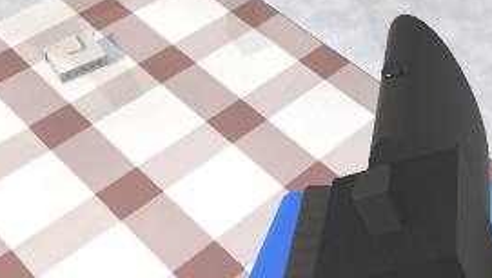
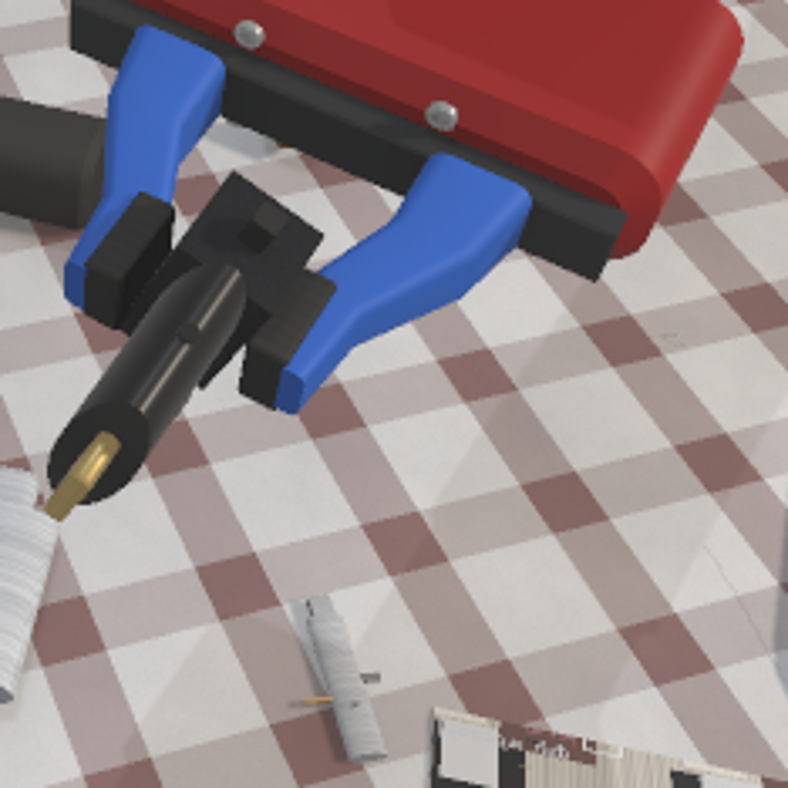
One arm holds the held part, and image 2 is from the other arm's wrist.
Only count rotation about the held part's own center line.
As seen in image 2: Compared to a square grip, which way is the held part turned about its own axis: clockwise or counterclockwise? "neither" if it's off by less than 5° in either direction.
Clockwise

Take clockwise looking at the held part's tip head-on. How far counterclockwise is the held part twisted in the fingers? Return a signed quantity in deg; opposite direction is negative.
-18

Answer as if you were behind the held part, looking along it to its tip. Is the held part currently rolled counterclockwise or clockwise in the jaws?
Counterclockwise

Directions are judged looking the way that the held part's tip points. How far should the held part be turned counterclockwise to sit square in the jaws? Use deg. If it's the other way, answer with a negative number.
-18
